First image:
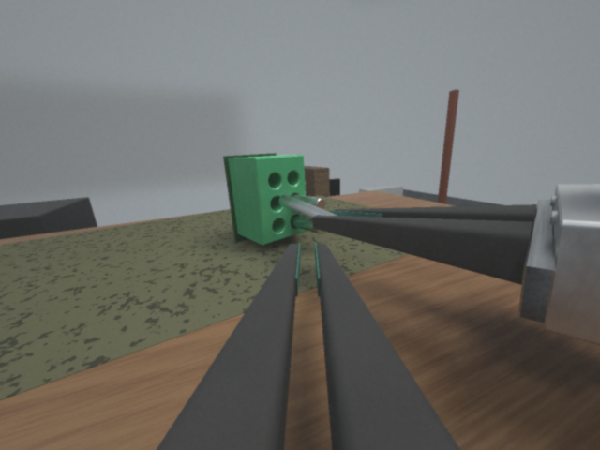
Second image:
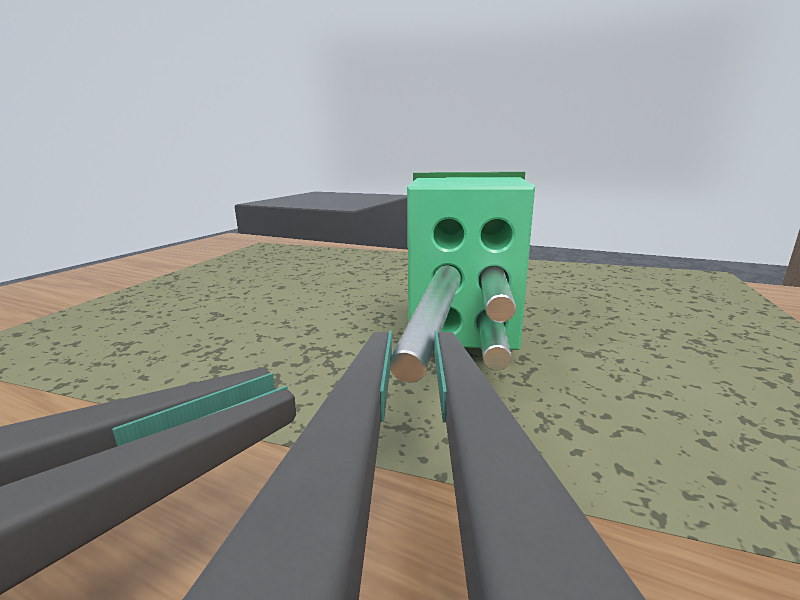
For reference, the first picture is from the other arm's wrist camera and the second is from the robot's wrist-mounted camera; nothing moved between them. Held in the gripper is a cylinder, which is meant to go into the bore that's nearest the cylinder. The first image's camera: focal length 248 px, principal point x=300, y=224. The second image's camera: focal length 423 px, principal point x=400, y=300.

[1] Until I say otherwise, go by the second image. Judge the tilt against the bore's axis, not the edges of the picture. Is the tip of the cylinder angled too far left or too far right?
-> Too far right
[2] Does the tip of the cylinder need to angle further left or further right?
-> Further left
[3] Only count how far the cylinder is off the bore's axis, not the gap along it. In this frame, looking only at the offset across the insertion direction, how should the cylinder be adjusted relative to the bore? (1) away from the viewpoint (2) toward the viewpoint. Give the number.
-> 1
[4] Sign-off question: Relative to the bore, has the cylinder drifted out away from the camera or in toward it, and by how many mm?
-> In toward the camera, 4.9 mm
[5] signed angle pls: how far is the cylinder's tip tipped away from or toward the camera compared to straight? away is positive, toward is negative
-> -6°
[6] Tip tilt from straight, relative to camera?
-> 6° toward the camera.
